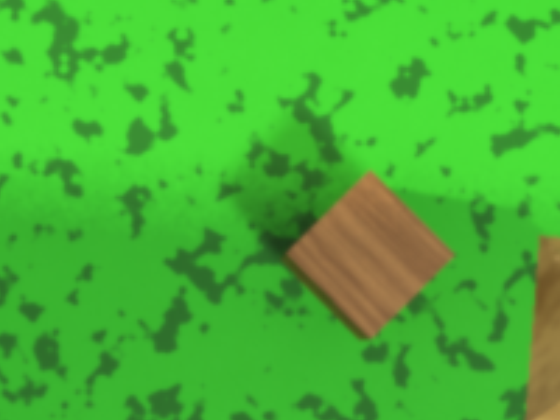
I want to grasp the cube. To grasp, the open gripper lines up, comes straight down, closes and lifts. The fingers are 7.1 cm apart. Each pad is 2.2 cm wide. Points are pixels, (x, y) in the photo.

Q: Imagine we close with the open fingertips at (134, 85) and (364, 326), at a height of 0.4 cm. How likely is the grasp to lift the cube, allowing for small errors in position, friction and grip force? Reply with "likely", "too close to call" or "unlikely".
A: too close to call
